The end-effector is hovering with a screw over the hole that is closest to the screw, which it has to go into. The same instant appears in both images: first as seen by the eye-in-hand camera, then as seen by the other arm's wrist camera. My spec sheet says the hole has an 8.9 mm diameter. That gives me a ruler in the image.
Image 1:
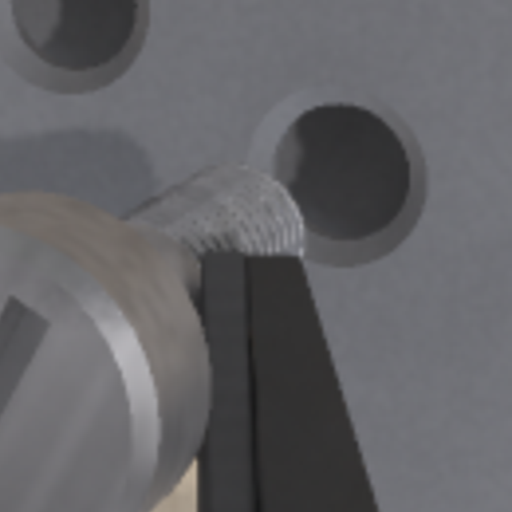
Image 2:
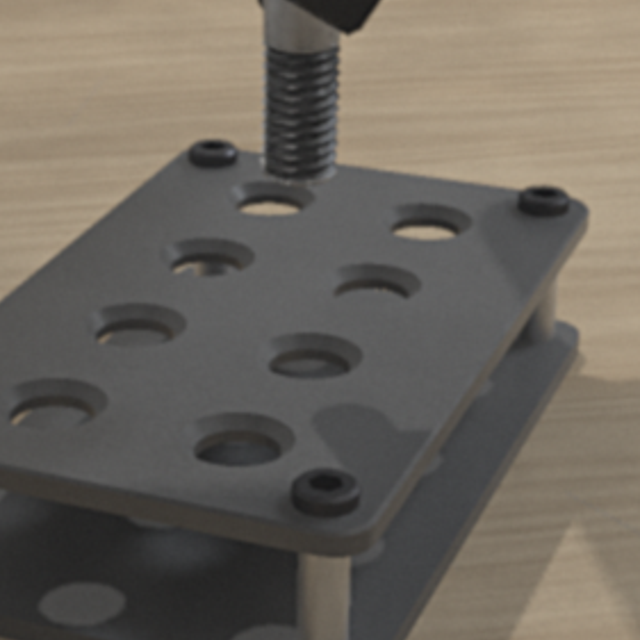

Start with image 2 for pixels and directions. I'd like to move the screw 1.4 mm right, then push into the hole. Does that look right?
Not yet. Tilt the screw's rear end 2° away from the camera, pivoting on its tip. Then make that move, and guide it straight in.
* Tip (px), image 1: (237, 232)
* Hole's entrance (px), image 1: (335, 176)
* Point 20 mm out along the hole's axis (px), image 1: (242, 254)
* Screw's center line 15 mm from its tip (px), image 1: (131, 305)
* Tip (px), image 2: (298, 172)
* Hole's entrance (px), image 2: (309, 355)
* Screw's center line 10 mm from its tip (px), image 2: (300, 81)
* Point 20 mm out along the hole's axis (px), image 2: (312, 181)
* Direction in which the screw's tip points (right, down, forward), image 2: [0.00, 0.88, 0.47]
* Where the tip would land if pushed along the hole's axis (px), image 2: (295, 355)
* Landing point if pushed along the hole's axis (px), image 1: (336, 154)
